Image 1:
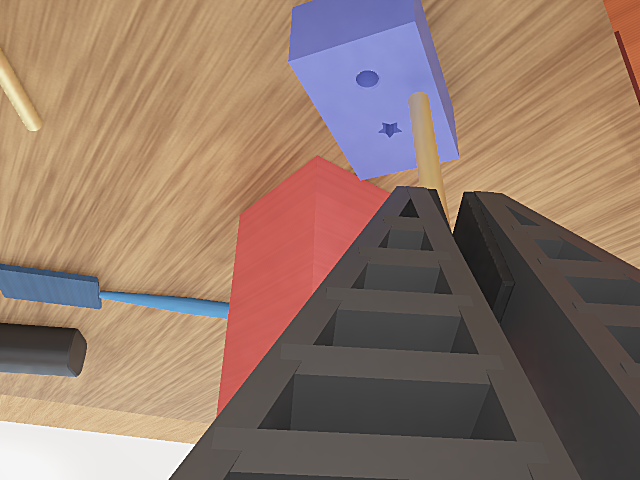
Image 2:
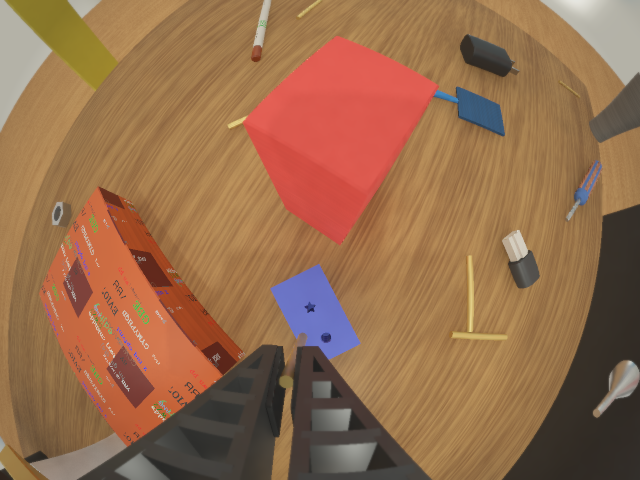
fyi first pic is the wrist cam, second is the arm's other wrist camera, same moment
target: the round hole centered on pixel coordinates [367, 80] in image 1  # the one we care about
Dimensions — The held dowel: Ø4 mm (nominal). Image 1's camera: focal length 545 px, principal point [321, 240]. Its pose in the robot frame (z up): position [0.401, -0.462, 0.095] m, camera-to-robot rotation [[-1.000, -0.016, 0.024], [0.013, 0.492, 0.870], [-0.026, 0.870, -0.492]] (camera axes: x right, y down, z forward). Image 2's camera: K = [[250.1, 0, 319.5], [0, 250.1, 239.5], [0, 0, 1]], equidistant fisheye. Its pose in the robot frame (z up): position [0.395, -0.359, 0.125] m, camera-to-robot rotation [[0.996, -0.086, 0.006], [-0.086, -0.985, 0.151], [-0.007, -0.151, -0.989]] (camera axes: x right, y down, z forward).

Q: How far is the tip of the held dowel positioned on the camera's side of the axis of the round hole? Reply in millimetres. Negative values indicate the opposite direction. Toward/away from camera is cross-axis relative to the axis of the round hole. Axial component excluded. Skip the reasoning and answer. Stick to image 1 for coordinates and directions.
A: -3.1

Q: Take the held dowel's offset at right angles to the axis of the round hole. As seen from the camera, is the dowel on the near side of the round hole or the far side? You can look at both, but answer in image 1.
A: far

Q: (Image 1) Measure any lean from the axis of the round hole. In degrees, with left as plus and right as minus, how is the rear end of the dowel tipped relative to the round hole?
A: -2.6°

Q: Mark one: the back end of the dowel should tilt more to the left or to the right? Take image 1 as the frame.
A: left

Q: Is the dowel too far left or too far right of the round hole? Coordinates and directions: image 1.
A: right

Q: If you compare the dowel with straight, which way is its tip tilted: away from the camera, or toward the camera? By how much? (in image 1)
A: Away from the camera, 3.3 degrees

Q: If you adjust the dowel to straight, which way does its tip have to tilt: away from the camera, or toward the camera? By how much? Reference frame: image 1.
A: Toward the camera, 3.3 degrees

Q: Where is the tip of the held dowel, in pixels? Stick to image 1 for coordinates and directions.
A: [418, 99]

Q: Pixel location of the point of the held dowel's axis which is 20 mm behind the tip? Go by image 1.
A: [430, 180]

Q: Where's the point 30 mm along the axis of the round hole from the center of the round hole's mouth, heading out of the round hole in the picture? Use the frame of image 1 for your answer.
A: [370, 211]

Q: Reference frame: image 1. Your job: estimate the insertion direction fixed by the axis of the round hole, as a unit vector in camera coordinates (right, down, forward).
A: [0.03, -0.87, 0.49]

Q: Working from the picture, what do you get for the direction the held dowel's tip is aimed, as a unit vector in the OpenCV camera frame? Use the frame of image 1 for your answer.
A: [-0.01, -0.84, 0.55]

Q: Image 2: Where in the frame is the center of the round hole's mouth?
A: [326, 337]

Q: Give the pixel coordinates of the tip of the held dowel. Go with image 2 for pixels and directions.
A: [302, 337]

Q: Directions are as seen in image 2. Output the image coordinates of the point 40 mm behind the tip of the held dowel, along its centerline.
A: [287, 378]

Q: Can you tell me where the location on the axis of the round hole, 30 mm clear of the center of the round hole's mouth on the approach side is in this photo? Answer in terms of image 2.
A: [327, 358]

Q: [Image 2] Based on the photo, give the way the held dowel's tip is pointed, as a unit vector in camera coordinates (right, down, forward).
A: [0.04, 0.08, 1.00]

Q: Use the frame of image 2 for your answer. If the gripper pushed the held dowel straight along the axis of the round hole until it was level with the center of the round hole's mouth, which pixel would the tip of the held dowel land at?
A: [303, 335]

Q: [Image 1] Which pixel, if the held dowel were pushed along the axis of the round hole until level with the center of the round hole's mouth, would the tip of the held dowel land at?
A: [417, 87]

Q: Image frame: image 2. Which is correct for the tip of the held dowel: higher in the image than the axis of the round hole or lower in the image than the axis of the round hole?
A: higher

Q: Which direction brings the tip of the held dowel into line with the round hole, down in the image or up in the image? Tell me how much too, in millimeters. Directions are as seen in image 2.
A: down, 0.9 mm

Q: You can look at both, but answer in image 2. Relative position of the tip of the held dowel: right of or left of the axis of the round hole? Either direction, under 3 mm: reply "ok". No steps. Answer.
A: left

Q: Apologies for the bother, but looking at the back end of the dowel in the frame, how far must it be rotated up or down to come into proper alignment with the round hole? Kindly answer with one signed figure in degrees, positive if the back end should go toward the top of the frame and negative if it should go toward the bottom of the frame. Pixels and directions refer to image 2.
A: +3.8°

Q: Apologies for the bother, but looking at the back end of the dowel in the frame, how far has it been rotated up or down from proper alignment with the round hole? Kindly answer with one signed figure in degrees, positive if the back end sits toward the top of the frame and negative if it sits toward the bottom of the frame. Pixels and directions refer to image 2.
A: -3.8°
